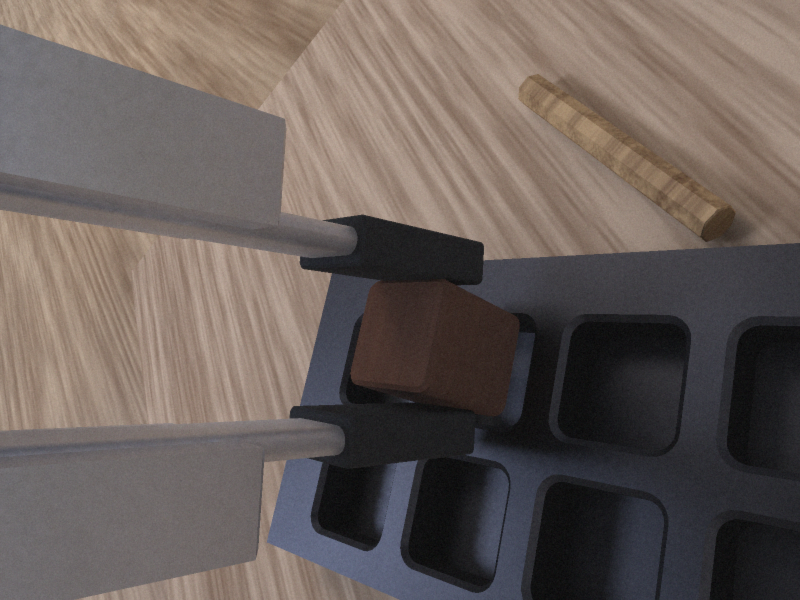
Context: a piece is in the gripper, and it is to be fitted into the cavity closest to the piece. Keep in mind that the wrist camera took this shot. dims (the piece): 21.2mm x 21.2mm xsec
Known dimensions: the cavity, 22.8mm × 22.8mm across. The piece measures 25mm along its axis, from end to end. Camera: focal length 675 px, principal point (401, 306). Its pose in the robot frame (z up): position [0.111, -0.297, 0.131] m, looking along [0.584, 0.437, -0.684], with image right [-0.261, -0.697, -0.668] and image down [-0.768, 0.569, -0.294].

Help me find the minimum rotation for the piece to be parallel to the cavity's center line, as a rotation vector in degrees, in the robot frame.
[0, 0, 0]
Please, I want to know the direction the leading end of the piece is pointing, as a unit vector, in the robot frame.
[0.00, 0.00, -1.00]
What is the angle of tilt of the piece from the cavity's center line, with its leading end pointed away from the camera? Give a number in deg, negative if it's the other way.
0
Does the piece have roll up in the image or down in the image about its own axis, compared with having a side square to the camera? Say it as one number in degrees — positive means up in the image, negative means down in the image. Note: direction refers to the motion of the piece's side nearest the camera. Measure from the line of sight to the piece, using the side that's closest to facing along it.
13
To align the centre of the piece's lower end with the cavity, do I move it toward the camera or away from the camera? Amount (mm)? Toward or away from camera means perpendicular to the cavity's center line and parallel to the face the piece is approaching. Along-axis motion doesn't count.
away, 0.2 mm
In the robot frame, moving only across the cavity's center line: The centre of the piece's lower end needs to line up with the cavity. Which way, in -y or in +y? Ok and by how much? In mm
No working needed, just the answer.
+y, 0.6 mm
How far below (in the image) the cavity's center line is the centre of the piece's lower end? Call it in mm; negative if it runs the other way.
-0.6
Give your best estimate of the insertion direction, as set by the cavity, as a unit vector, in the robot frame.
[0.00, 0.00, -1.00]
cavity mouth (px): (480, 368)
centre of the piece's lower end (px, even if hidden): (473, 363)
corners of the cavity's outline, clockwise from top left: (450, 317), (534, 318), (515, 428), (430, 415)
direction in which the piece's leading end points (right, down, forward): [0.67, 0.29, 0.68]
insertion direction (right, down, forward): [0.67, 0.29, 0.68]
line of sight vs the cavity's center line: 39 degrees
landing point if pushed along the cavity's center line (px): (482, 366)
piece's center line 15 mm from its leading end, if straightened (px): (428, 345)
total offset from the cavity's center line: 0.6 mm
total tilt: 0 degrees
